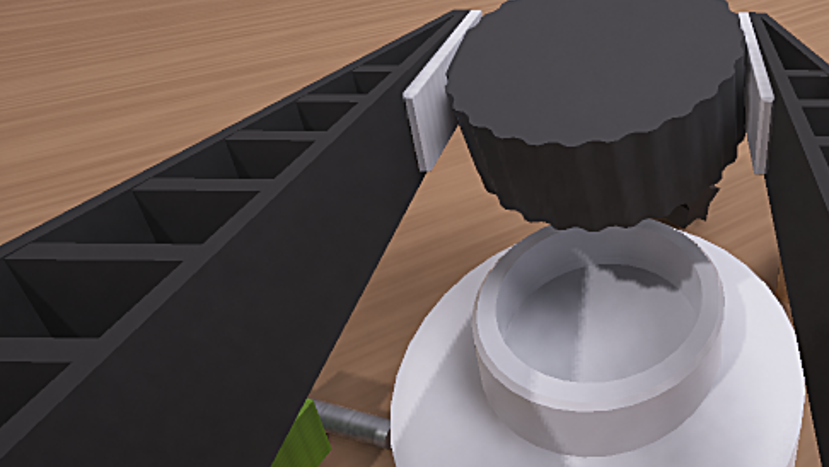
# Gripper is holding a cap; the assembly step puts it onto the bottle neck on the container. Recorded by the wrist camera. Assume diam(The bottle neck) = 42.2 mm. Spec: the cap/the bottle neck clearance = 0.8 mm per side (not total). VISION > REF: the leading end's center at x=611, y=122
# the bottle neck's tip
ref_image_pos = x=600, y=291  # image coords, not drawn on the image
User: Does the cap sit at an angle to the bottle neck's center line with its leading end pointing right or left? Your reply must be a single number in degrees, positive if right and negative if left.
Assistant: +7

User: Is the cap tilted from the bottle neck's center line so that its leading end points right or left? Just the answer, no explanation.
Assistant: right

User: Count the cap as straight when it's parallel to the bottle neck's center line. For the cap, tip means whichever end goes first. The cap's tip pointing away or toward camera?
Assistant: away

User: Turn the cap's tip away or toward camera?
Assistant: toward

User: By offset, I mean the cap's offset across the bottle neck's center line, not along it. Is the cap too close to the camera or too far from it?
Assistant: Too far

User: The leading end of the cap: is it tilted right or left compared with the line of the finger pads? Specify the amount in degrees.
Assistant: right, 6 deg

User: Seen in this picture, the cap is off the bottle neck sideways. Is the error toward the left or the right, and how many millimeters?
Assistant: Toward the right, 3.1 mm

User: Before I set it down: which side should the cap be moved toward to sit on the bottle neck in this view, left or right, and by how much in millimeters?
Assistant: Left, 3.1 millimeters
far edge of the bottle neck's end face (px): x=598, y=213
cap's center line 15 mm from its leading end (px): x=597, y=54
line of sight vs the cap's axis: 49 deg
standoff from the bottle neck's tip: 22.9 mm
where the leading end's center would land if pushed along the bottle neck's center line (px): x=614, y=223
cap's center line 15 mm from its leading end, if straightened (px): x=608, y=46
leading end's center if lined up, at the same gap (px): x=594, y=181
